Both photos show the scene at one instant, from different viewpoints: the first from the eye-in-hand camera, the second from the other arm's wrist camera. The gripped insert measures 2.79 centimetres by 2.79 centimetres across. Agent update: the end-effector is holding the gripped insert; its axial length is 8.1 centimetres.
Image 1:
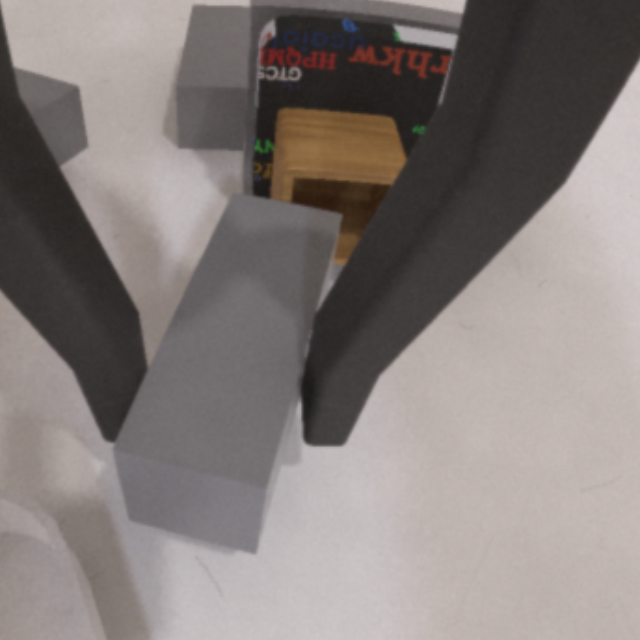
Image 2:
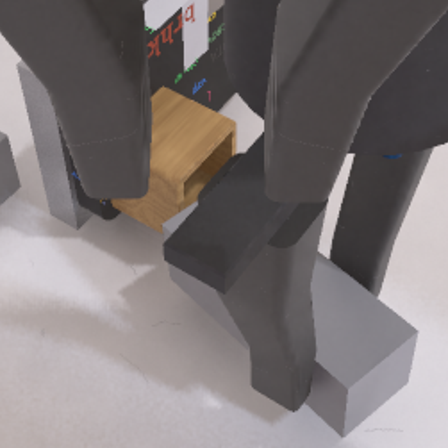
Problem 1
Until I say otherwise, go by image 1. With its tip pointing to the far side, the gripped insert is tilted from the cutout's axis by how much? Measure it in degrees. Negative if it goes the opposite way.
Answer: 7

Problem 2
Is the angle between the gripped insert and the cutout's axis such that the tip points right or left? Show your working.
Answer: Tip at x=282, y=244
50 mm back along its center line: x=232, y=384
If it were straight, that would be at x=291, y=402
The difference has a component of 54.7 px left
At about 4.59 px/mm, that's 54.7 / 4.59 = 11.9 mm
Its rear end leans asin(11.9 / 50) = 14° that way, so its tip points right
So: Right

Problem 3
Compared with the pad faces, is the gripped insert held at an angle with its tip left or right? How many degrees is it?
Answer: Right, 15 deg
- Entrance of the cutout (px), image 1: x=340, y=221
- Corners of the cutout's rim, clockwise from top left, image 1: x=293, y=177, x=402, y=185, x=381, y=261, x=284, y=255
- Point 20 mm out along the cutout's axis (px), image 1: x=348, y=273
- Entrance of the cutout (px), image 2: x=208, y=184
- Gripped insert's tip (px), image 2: x=198, y=230
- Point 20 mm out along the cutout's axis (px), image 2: x=258, y=209
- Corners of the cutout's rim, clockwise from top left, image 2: x=232, y=129, x=231, y=185, x=185, y=236, x=183, y=182
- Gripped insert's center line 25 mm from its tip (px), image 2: x=249, y=273
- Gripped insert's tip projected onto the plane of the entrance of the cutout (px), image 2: x=182, y=221
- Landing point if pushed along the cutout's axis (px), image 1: x=281, y=228
